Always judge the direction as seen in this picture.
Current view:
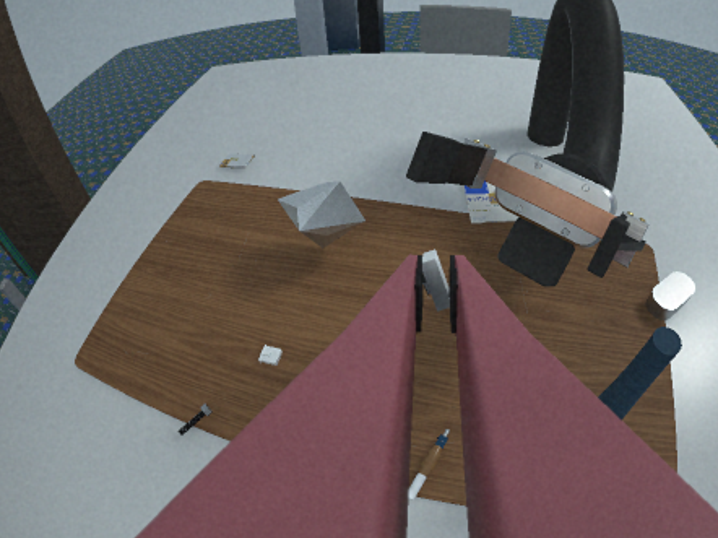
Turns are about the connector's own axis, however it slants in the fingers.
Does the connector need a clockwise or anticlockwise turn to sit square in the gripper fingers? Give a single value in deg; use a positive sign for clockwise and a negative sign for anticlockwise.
+19
